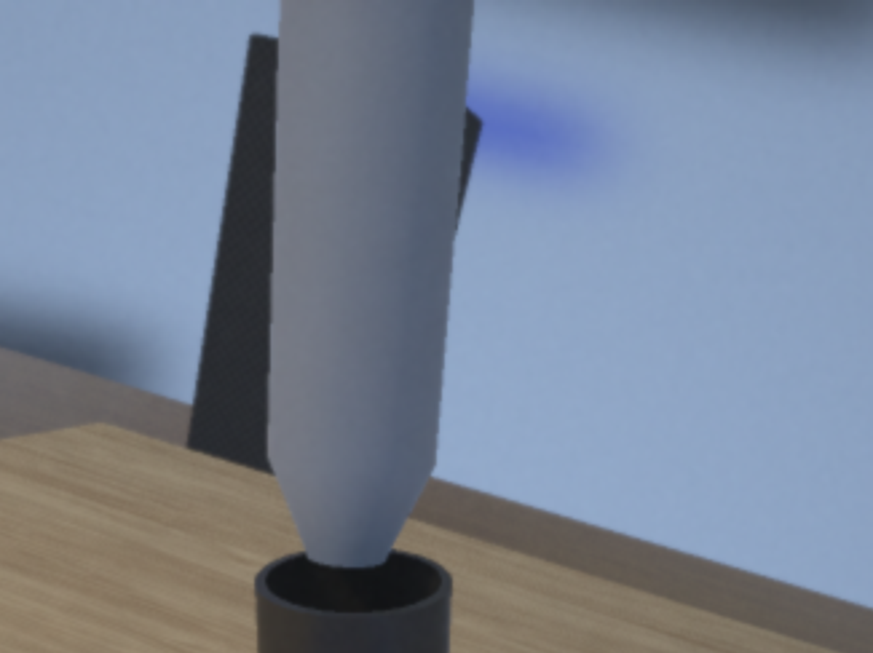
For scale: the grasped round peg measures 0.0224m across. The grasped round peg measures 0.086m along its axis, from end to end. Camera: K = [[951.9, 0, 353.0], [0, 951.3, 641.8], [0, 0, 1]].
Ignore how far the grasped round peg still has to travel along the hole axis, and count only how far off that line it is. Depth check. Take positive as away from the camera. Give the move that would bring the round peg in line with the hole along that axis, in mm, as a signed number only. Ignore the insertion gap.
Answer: -6.0

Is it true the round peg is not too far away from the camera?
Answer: No

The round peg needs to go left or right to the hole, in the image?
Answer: Right

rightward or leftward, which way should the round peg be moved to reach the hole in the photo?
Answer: rightward

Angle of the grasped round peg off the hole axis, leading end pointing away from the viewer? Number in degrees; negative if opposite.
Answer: -6.1

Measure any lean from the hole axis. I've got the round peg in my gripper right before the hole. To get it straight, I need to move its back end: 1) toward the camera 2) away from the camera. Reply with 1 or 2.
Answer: 1

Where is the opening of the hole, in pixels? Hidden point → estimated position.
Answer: (353, 578)

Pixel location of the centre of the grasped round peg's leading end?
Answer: (346, 557)

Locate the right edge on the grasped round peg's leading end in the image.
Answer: (384, 559)

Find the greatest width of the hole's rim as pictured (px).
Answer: 177

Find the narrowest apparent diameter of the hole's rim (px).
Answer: 64

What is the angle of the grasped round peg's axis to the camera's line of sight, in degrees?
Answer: 76.3

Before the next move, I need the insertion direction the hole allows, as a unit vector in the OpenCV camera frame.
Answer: [0.00, 0.91, 0.42]

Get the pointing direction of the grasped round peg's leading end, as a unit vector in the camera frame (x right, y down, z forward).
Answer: [-0.06, 0.95, 0.32]

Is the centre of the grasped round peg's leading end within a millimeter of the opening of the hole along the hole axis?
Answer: yes

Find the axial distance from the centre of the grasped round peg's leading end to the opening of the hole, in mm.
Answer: 0.7

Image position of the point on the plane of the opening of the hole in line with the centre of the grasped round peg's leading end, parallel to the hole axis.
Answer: (346, 562)
